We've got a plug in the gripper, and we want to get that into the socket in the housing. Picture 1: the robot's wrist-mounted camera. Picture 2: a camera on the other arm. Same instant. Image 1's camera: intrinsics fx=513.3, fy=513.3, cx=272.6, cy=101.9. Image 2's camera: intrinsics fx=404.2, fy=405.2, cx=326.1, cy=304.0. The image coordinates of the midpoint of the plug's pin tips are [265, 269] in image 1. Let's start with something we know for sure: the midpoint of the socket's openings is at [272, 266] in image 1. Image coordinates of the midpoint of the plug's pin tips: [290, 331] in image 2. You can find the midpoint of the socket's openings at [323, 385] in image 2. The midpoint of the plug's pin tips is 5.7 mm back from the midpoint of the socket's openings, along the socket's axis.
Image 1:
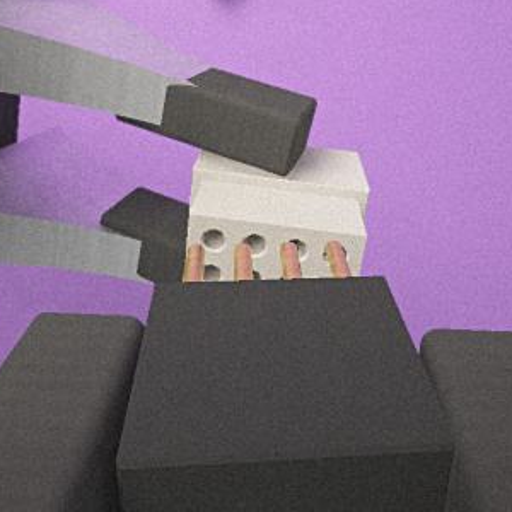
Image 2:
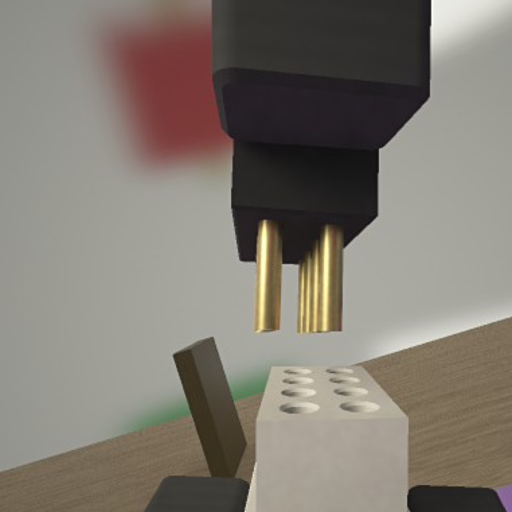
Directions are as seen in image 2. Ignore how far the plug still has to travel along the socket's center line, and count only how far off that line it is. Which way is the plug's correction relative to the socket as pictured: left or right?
Right

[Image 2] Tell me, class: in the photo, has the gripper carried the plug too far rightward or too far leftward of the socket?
It has carried it too far leftward.

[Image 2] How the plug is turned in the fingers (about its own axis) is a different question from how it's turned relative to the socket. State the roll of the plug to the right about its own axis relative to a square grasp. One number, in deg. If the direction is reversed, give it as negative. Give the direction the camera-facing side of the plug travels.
0

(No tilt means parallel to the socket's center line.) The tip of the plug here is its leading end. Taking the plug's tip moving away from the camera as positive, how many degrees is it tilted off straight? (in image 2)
-7°

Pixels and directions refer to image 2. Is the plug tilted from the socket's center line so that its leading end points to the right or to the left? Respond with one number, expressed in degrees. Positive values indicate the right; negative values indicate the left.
-1

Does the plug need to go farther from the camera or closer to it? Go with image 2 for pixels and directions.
Farther from the camera, by 1 mm.

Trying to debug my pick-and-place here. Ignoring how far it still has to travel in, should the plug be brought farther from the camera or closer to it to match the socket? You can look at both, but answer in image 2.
Farther

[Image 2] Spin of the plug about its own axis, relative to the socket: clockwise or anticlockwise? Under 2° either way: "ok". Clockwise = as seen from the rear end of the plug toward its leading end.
anticlockwise

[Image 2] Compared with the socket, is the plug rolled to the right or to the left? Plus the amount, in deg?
6° right
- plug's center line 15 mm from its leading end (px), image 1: [275, 380]
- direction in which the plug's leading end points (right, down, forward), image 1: [-0.07, -0.32, 0.94]
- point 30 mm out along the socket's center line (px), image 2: [324, 88]
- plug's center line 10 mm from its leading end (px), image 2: [292, 232]
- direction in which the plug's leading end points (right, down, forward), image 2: [-0.02, 1.00, -0.08]
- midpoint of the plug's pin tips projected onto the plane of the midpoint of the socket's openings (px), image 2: [290, 388]
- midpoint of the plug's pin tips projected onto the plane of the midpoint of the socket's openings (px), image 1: [267, 241]
